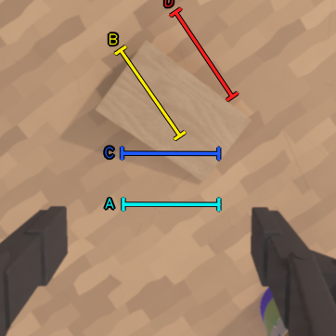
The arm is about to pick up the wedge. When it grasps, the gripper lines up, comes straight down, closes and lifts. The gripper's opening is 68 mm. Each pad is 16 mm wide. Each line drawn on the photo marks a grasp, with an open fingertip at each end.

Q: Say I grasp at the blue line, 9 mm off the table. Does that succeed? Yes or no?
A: No
